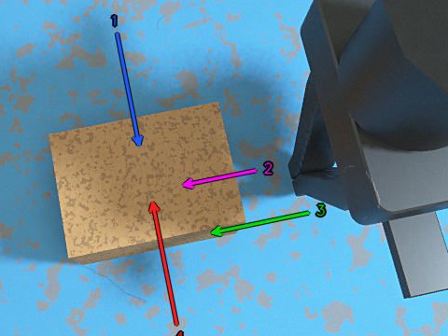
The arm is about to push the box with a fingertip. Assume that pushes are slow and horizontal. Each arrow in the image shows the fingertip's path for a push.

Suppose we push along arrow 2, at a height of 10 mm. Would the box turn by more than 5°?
No
